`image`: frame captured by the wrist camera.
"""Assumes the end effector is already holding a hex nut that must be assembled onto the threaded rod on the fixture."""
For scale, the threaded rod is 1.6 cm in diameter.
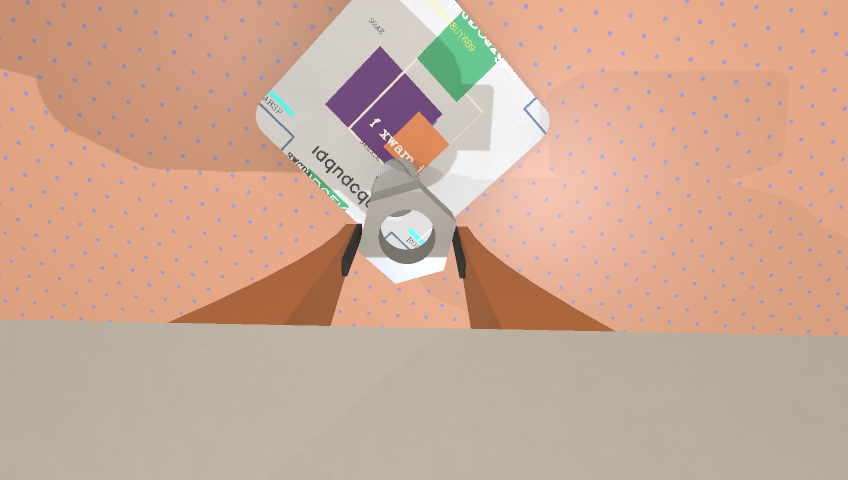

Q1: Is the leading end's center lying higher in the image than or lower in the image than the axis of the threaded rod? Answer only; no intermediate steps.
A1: lower

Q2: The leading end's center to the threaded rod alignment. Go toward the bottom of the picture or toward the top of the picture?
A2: up

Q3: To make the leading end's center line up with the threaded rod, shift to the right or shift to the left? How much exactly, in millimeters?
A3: left, 3.9 mm

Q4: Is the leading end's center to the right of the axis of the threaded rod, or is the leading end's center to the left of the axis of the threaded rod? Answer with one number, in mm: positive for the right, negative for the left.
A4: 3.9

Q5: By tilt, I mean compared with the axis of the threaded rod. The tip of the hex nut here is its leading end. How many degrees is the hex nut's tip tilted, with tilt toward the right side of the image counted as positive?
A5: -2.1°

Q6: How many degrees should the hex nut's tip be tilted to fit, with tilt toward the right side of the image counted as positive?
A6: 2.1°
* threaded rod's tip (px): (394, 194)
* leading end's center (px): (406, 224)
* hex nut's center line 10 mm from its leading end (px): (407, 233)
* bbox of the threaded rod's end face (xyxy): [372, 172, 417, 216]
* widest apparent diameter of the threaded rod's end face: 45 px
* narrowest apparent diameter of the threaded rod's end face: 44 px
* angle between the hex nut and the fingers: 2.5 degrees
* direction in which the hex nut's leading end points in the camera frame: [-0.04, -0.29, 0.96]

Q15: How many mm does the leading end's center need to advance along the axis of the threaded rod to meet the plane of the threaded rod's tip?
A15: Can't tell exactly when looking along the axis: about 0 to 9 mm. A look from the side would help.
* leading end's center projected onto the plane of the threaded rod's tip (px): (407, 219)
